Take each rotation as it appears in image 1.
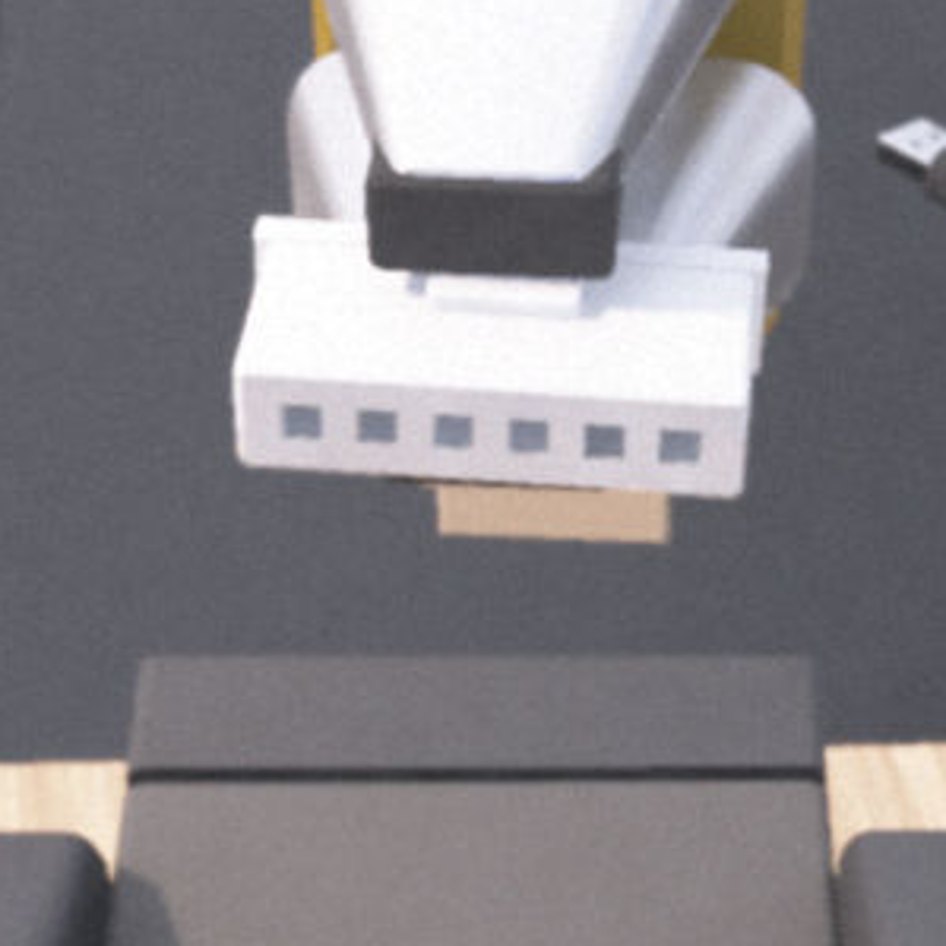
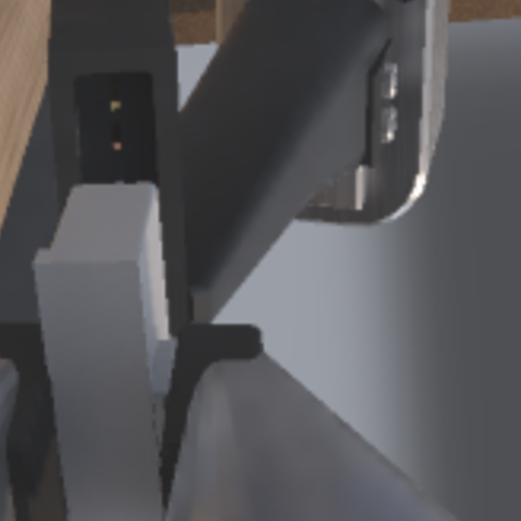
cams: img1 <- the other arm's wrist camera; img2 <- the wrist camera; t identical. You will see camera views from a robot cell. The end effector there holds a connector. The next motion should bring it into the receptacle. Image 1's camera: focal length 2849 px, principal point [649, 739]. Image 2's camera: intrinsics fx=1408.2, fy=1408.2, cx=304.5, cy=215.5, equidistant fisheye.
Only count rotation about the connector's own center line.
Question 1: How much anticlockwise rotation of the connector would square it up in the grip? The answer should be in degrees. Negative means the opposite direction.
2
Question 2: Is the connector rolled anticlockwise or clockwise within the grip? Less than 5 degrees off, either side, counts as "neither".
neither
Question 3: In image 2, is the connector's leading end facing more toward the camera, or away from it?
Away
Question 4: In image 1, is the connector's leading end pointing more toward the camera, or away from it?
Toward
